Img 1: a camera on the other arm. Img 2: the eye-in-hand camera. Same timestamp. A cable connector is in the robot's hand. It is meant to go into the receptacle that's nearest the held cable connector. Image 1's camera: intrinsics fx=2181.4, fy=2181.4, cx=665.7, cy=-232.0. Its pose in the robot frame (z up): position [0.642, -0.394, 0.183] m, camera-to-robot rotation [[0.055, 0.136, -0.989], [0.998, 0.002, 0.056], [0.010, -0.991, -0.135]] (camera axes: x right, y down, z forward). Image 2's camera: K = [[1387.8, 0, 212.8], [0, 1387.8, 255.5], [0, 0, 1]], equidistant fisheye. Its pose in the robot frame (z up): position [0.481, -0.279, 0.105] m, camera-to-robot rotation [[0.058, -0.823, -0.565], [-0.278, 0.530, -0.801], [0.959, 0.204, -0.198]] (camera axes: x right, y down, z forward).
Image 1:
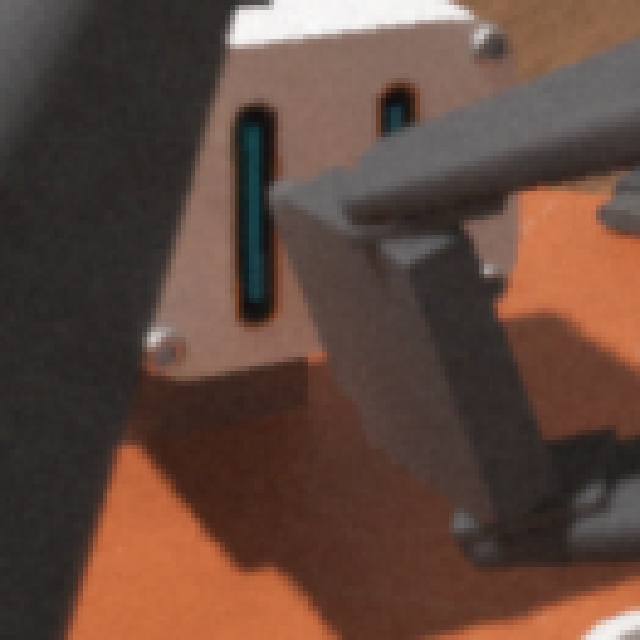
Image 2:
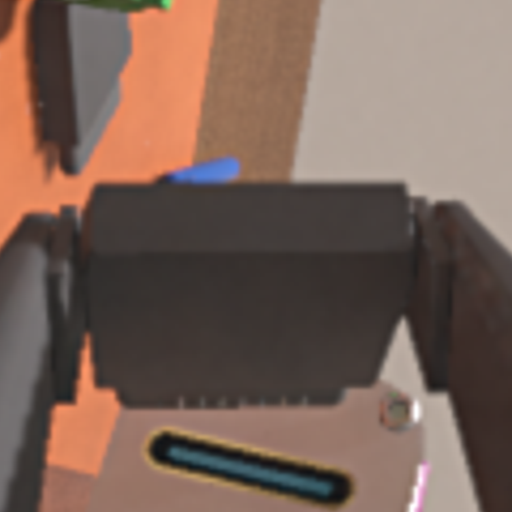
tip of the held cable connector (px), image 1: (320, 287)
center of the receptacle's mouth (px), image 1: (256, 216)
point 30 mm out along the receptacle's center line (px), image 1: (335, 282)
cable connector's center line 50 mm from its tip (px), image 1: (482, 378)
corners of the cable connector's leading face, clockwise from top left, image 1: (262, 190), (298, 172), (375, 381), (341, 400)
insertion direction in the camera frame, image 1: [-0.51, -0.12, 0.85]
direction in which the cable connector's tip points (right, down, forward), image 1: [-0.51, -0.01, 0.86]
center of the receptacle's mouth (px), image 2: (248, 468)
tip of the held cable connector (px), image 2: (231, 391)
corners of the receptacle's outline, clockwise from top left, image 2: (155, 428), (354, 475), (345, 509), (145, 461)
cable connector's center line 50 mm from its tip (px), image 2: (251, 218)
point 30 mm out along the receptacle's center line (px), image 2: (237, 394)
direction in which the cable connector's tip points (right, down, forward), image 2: [-0.03, 0.45, 0.89]
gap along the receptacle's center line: 27 mm
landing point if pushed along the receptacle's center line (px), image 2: (242, 459)
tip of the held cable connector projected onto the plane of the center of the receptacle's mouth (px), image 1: (248, 226)
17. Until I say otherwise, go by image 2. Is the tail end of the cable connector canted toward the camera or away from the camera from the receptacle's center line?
toward
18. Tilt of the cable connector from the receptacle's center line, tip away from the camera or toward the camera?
away
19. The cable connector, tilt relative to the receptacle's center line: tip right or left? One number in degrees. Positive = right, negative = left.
-6
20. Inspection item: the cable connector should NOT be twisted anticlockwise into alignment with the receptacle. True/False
True
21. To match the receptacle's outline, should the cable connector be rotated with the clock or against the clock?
with
